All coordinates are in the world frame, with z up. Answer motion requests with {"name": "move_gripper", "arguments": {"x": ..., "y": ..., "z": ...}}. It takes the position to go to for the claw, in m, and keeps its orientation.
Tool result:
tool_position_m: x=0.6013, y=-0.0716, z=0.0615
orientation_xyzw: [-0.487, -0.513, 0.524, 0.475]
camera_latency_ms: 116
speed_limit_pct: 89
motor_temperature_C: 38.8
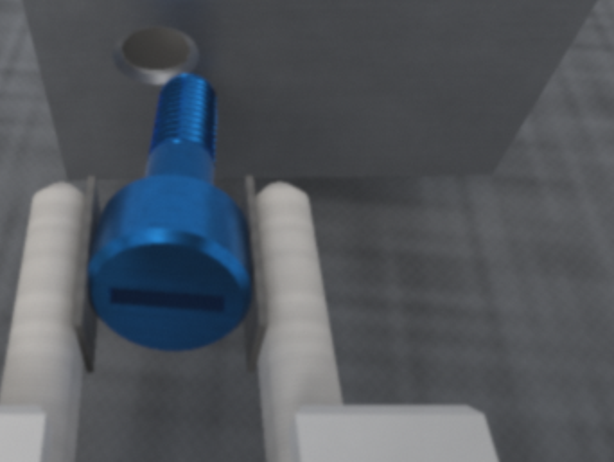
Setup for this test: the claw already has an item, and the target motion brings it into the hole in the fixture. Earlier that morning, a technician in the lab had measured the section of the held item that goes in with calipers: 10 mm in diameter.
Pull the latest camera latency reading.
116 ms

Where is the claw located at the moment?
x=0.6013, y=-0.0716, z=0.0615
